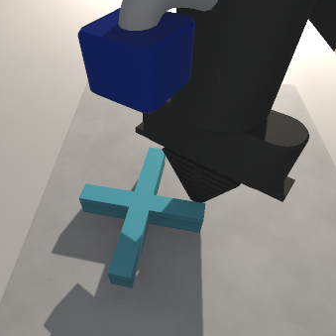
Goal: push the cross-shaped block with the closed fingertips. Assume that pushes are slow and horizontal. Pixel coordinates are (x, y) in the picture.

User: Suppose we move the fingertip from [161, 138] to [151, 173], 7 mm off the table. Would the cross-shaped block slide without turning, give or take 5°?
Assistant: Yes
